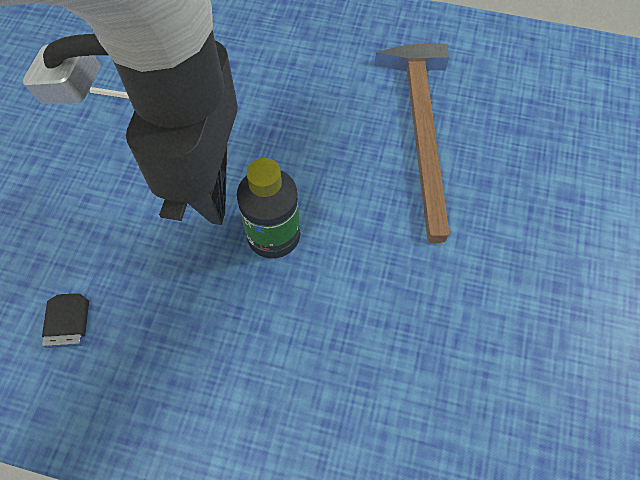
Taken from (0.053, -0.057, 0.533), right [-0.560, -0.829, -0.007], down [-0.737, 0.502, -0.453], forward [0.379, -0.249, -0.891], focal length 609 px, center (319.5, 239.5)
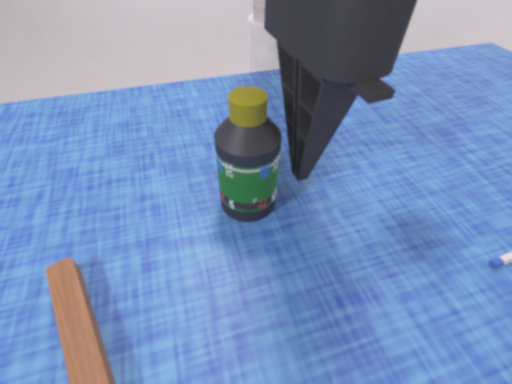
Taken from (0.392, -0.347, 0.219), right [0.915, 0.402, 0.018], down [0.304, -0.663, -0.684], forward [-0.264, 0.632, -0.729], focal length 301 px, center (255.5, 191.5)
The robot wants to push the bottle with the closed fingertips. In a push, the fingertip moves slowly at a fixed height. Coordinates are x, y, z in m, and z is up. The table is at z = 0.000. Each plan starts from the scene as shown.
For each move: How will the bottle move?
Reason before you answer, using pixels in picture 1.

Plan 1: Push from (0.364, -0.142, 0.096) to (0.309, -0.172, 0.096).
Center of mass: (269, 210)
Path: (203, 154) to (267, 182)
The push is 0.096 m up, and the edge of the base is 0.026 m past the center of mass.
Tipping takes table friction over about 0.3, and most tables have more.
Answer: It starts to tip over.

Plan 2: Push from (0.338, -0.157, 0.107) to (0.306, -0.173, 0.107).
Center of mass: (269, 210)
Path: (232, 160) to (268, 177)
The push is 0.107 m up, and the edge of the base is 0.026 m past the center of mass.
Tipping takes table friction over about 0.2, and most tables have more.
Answer: It starts to tip over.
